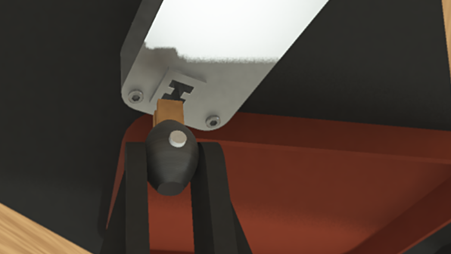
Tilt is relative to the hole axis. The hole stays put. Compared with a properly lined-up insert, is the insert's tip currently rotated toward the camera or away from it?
The tip is rotated 9° toward the camera.
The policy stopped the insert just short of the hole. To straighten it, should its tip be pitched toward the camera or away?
Its tip should be pitched away from the camera.
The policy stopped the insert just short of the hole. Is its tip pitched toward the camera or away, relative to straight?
Its tip is pitched toward the camera.
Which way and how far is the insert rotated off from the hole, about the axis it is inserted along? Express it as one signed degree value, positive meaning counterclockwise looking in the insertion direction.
+16°
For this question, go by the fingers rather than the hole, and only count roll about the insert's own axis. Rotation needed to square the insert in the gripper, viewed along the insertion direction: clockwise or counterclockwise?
Counterclockwise
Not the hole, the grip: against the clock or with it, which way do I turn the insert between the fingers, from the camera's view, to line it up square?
against
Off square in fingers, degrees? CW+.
+5°
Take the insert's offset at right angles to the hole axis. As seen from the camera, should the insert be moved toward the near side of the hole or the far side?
far
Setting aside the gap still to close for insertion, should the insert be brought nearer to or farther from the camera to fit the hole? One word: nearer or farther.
farther
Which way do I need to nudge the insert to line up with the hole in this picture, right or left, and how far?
Right, 3.9 mm
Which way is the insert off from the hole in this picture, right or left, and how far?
Left, 3.9 mm
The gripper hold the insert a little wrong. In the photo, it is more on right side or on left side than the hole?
Left side
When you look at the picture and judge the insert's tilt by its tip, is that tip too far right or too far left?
The tip is too far right.
